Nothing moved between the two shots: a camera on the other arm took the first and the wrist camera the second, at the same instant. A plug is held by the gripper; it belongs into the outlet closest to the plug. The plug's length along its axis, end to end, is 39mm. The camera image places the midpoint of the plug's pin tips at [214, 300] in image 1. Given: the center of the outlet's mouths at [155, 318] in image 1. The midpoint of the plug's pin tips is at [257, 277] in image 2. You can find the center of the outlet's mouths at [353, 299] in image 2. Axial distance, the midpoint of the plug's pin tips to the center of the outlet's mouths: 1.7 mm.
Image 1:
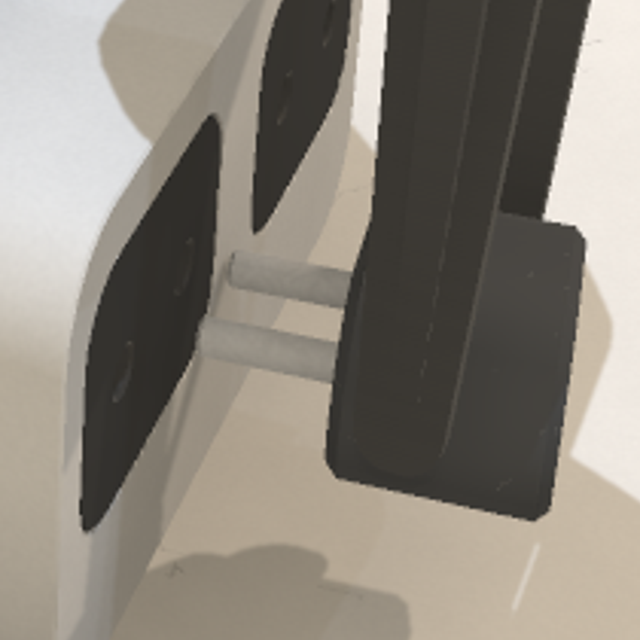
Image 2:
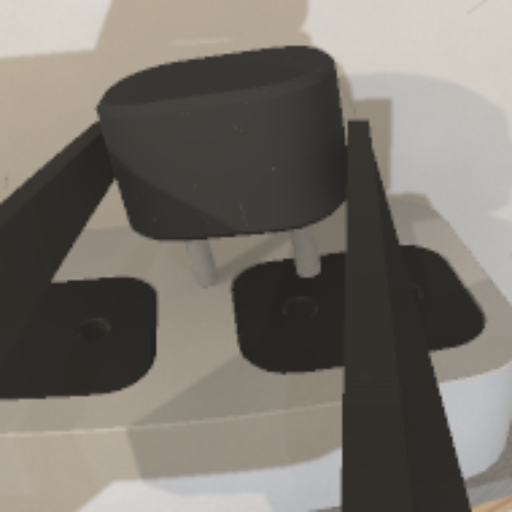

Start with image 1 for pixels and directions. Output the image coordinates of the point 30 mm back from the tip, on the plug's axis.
[487, 355]
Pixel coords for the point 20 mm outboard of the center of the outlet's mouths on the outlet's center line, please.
[339, 371]
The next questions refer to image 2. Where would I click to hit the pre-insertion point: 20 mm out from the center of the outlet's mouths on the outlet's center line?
[353, 198]
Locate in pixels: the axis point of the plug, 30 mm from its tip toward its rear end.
[222, 123]
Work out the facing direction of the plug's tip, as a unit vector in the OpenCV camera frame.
[0.12, 0.90, 0.41]
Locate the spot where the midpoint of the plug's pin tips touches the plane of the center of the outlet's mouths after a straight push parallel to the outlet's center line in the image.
[258, 285]
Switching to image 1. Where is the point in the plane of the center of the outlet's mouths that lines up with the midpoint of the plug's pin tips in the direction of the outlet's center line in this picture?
[200, 295]
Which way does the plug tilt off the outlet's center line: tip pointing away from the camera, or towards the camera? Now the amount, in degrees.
Towards, 6 degrees
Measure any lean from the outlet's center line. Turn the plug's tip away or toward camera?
away
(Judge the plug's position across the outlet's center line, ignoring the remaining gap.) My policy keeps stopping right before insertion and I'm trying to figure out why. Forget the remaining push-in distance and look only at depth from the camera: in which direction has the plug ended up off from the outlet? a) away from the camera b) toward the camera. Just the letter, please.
a
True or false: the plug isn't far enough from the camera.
False
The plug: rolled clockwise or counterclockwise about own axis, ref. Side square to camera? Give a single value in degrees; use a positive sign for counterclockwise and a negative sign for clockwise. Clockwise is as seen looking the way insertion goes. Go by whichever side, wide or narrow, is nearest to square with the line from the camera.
+25
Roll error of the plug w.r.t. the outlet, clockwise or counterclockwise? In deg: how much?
Clockwise, 13 degrees
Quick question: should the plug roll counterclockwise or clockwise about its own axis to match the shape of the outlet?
Counterclockwise
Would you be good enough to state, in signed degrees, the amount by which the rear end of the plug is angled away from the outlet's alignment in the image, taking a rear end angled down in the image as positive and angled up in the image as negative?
-4°
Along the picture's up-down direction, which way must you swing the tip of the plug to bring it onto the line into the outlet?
Upward
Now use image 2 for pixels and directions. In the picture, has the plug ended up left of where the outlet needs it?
Yes
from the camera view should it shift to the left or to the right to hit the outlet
to the right
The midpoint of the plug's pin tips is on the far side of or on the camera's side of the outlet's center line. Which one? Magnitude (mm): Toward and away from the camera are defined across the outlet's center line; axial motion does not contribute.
Far side, 6.0 mm
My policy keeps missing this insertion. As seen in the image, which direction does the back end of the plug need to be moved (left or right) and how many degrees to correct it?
Right, 7 degrees
